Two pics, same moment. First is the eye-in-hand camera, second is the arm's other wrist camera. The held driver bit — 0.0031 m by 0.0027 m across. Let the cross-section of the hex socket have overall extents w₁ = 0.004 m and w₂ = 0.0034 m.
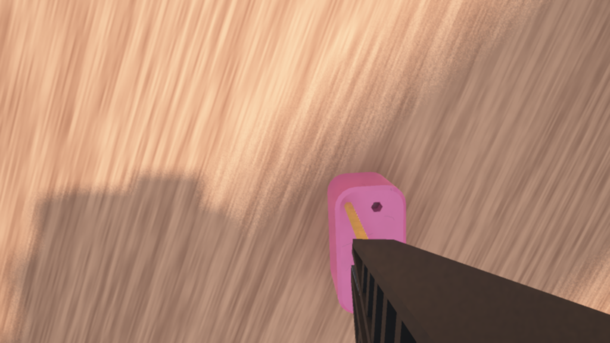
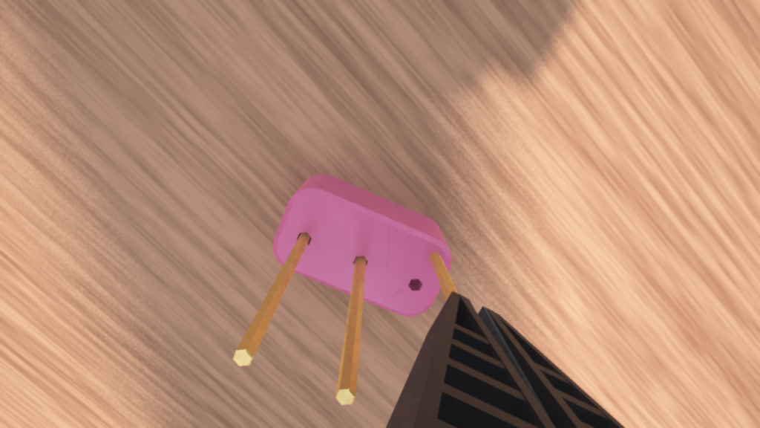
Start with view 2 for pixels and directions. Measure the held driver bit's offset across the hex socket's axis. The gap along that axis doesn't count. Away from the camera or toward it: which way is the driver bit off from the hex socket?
toward
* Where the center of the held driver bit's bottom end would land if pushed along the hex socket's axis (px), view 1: x=348, y=205
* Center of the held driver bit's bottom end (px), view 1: x=348, y=205
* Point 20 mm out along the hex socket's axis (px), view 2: x=421, y=319
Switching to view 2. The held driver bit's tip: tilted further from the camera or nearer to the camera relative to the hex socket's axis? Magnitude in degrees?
2.2° further
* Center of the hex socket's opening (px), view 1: x=376, y=207
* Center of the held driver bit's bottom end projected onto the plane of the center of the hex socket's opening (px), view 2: x=434, y=256
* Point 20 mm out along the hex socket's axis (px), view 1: x=394, y=227
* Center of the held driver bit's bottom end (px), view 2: x=434, y=256
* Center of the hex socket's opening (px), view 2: x=415, y=285
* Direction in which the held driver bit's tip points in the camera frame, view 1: [-0.01, -0.21, 0.98]
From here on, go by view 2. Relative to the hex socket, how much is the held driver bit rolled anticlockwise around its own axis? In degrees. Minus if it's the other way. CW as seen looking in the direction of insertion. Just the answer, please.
-3.9
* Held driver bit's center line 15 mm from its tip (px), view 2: x=442, y=275
